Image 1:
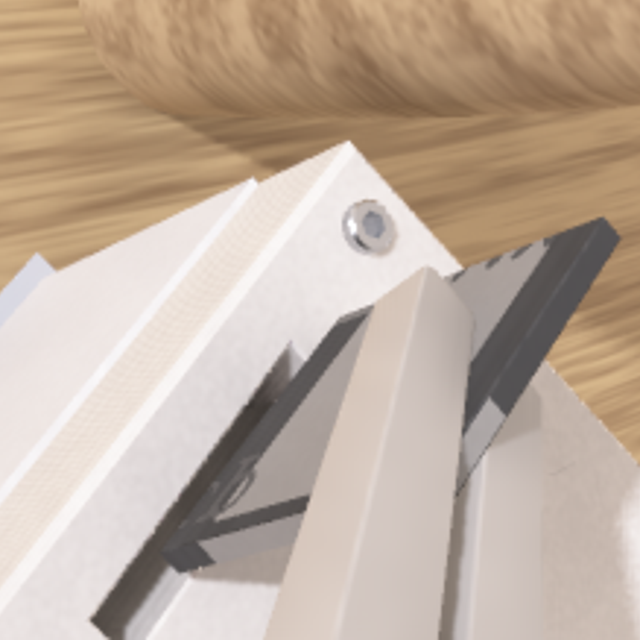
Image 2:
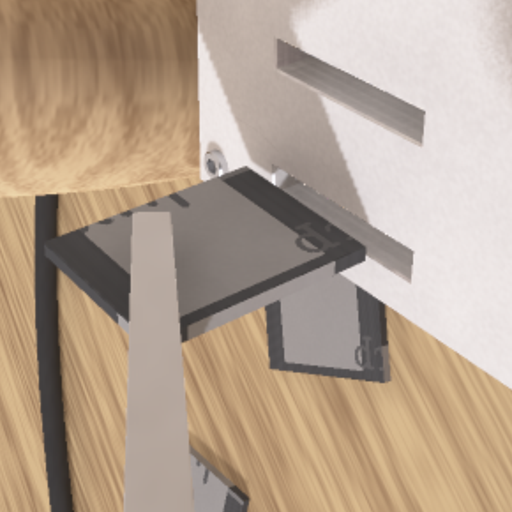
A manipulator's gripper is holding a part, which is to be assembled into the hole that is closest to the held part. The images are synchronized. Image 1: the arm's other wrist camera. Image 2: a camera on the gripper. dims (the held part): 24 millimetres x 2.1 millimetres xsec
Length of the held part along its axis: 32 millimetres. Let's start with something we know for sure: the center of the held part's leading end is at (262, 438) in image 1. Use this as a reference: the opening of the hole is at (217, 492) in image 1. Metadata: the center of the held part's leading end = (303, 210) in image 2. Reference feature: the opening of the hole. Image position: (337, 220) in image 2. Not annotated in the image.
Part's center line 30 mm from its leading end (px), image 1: (516, 354)
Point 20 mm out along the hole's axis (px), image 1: (377, 443)
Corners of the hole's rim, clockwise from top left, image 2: (273, 166), (411, 251), (409, 280), (273, 193)
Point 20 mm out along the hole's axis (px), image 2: (211, 274)
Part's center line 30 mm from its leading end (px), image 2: (108, 290)
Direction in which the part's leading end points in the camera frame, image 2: [0.83, -0.30, 0.46]
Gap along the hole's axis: 1.6 mm
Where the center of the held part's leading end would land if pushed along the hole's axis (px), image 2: (313, 206)
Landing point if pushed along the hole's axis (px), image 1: (250, 442)
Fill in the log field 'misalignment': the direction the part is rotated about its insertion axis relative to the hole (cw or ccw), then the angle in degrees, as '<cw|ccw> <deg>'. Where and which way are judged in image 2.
cw 2
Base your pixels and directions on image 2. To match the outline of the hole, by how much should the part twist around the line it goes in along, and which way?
Anticlockwise, 2°.
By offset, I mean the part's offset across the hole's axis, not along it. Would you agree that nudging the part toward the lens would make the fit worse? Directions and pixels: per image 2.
No
